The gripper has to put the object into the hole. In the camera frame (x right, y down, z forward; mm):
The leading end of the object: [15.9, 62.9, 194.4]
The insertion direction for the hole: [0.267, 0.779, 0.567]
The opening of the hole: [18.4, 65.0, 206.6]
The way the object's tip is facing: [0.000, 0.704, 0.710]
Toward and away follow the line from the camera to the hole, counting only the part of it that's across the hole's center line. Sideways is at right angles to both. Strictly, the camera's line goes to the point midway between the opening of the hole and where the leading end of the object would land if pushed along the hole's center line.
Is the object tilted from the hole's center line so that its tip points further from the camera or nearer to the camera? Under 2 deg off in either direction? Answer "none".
Further
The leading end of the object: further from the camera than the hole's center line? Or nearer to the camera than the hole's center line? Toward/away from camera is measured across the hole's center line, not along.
Nearer
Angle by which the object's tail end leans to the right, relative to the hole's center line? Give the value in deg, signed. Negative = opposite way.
+13
